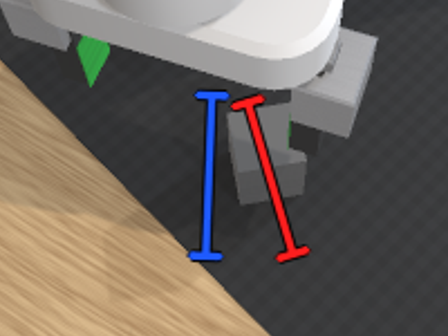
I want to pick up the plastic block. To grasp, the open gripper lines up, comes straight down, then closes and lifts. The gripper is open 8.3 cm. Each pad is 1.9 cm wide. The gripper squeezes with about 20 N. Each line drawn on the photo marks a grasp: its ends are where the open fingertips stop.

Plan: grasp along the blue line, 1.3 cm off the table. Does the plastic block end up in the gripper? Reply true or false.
false
